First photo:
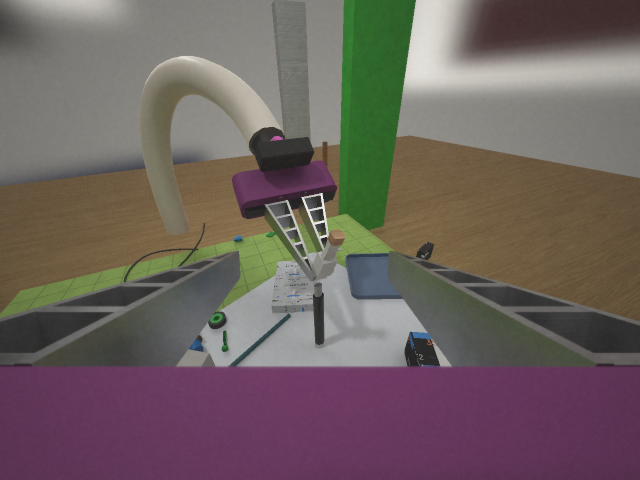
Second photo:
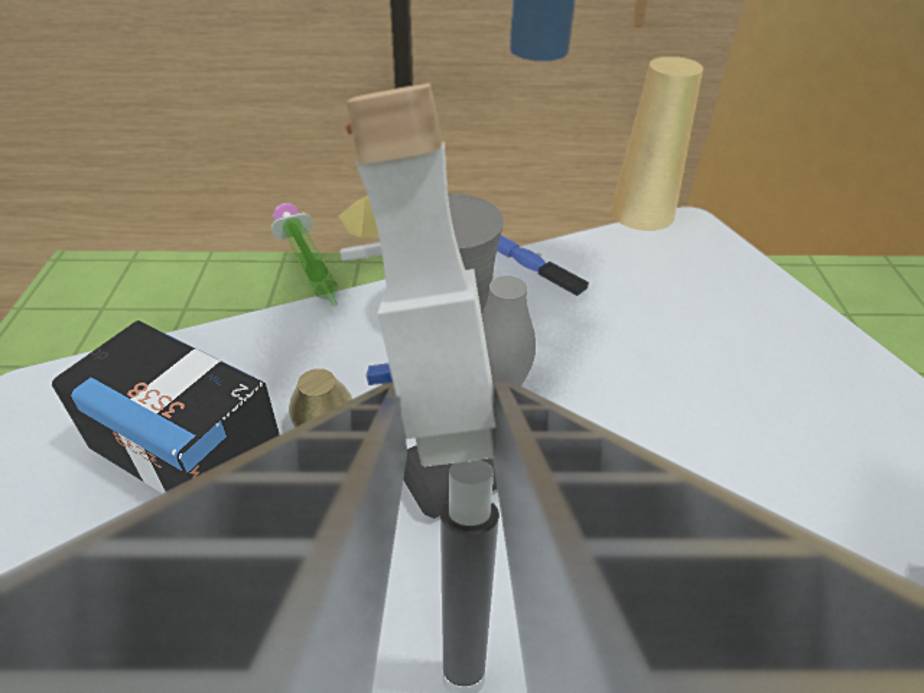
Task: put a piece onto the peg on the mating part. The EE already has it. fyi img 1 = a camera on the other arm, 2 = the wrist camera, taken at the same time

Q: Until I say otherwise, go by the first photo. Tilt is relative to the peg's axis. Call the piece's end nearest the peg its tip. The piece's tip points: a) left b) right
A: a
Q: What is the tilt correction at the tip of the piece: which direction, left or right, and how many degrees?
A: Right, 16°
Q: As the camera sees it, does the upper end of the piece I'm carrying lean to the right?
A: Yes
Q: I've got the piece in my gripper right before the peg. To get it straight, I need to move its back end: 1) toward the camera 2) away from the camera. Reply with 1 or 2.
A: 2
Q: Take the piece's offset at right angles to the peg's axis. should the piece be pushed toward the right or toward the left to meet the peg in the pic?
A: toward the left
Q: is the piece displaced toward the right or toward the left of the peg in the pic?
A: toward the right
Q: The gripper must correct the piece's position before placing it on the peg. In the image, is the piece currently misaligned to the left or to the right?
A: To the right
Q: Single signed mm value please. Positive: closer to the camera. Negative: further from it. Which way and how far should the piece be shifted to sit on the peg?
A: 4
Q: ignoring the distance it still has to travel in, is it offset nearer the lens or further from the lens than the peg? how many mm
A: further from the lens, 4 mm
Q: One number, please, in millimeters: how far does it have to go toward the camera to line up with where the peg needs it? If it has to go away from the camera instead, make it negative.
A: +4 mm
